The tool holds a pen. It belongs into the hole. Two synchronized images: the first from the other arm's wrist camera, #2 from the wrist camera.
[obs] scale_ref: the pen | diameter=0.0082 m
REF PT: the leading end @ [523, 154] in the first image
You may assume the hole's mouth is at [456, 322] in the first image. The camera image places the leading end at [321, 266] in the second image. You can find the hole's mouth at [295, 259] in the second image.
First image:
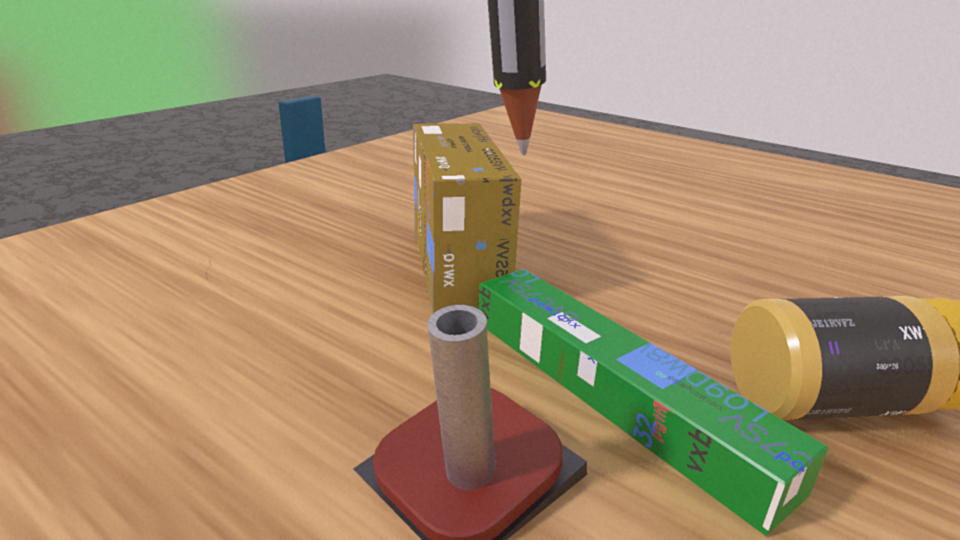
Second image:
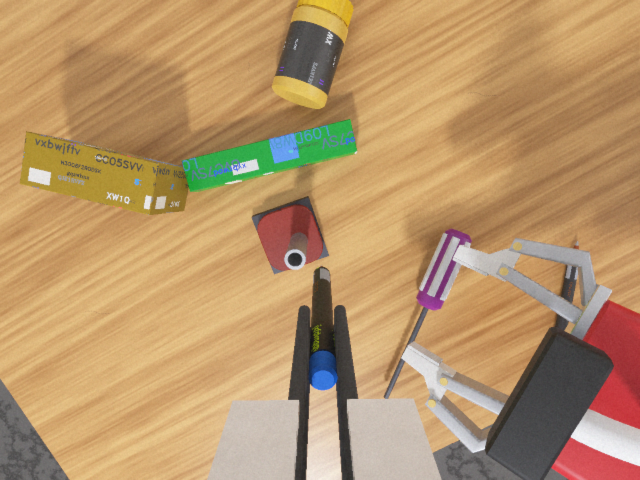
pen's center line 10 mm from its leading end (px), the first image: [520, 94]
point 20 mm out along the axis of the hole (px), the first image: [449, 243]
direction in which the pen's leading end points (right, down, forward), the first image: [0.09, 0.84, 0.54]
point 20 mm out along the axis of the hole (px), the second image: [292, 269]
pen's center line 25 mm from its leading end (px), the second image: [321, 284]
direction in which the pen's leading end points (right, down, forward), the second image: [-0.01, -0.29, 0.96]
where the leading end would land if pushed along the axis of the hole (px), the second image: [321, 245]
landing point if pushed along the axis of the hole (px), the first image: [527, 352]
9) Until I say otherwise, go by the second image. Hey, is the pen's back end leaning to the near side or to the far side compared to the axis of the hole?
far side
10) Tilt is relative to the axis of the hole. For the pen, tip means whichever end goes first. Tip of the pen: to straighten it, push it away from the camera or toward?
Away
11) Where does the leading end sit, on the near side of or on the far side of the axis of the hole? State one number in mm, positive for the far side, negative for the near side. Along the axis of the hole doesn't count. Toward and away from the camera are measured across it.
-10.7
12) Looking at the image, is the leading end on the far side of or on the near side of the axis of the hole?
near side
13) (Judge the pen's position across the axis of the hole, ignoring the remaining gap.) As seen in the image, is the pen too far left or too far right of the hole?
Too far right
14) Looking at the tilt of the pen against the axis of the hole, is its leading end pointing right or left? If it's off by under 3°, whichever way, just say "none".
none
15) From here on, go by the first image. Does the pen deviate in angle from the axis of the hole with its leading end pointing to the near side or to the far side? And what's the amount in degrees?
0.8° to the far side
